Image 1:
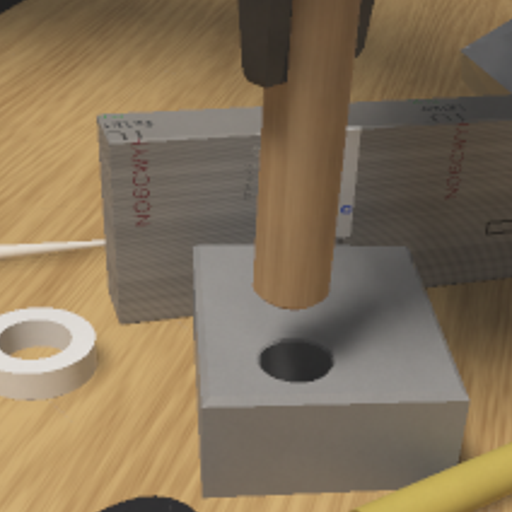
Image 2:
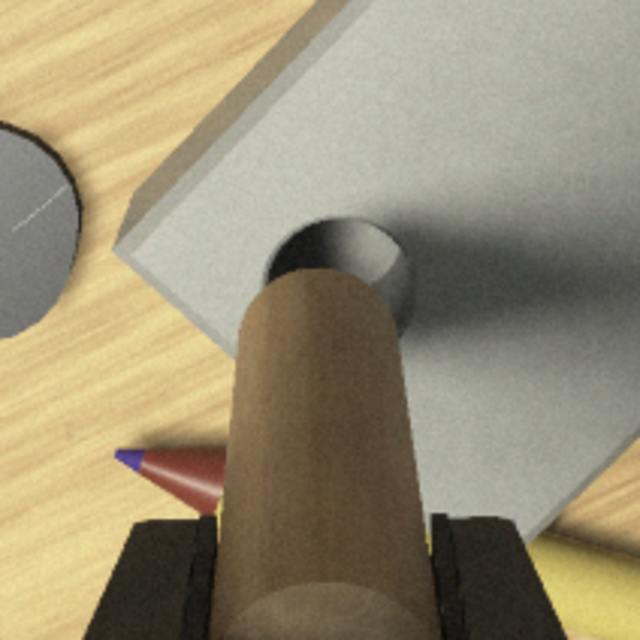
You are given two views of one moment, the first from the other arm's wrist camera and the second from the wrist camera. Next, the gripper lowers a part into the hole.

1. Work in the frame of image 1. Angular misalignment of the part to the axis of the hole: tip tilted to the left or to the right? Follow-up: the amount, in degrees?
1° left

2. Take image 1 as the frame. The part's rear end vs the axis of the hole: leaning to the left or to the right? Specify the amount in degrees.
1° right

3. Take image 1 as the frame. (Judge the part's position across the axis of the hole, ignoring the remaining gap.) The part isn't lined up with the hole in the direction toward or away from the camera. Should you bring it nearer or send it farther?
Farther

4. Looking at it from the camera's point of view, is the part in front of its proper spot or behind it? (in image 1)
front
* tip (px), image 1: [290, 293]
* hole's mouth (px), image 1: [295, 359]
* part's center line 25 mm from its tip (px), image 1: [299, 180]
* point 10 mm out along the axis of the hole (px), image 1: [298, 320]
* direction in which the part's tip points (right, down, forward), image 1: [-0.12, 0.80, 0.59]
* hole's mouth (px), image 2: [339, 291]
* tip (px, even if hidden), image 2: [317, 339]
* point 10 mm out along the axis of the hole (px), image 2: [340, 320]
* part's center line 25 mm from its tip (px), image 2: [320, 440]
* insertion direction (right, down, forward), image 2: [0.00, -0.23, 0.97]
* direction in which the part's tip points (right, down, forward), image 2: [-0.01, -0.25, 0.97]
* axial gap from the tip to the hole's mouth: 18 mm
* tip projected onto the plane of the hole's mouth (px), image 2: [317, 285]
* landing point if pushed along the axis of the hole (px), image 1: [286, 362]

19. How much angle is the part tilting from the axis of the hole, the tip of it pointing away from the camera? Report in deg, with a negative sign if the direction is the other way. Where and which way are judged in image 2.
-1
